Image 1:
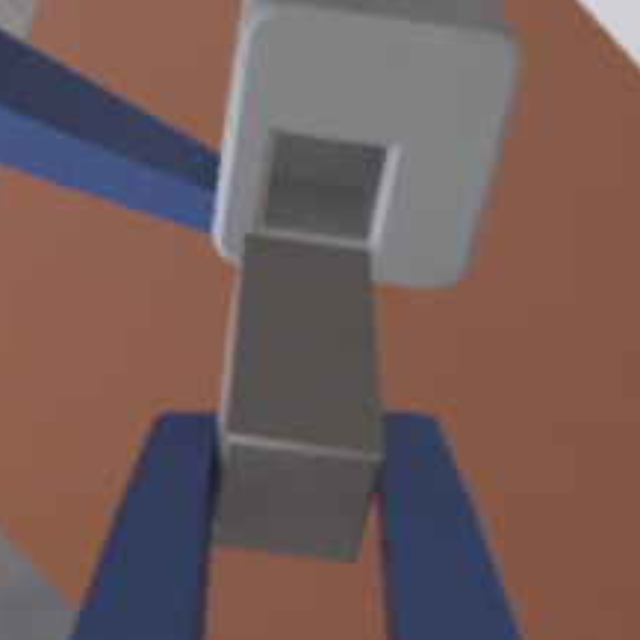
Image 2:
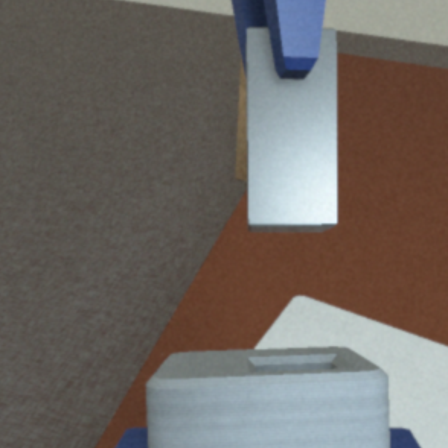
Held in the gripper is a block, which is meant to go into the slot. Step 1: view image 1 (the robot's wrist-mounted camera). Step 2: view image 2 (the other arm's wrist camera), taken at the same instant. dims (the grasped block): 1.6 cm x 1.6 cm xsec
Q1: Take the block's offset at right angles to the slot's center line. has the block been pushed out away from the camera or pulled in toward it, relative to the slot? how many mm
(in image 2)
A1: pulled in toward the camera, 4.4 mm
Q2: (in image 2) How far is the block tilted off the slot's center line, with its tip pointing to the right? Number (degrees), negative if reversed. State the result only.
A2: -1
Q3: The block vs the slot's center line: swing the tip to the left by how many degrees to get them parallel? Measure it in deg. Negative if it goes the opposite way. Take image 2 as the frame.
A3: -1
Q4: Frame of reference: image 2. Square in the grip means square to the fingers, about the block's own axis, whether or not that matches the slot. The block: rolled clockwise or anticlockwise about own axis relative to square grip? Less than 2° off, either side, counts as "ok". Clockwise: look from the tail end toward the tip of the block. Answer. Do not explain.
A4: Clockwise
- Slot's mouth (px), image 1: (324, 193)
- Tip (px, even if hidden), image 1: (297, 289)
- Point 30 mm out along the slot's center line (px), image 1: (329, 316)
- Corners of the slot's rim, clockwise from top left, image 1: (277, 137), (389, 152), (369, 246), (261, 232)
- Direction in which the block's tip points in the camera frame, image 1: [0.02, -0.48, 0.88]
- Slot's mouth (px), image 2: (296, 362)
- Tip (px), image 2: (289, 229)
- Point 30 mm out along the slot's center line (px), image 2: (292, 215)
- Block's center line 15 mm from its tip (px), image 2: (288, 152)
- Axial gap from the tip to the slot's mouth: 26.7 mm
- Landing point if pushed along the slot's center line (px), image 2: (293, 365)
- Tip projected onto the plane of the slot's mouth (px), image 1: (297, 183)
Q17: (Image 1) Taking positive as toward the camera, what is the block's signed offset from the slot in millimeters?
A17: +1.9 mm
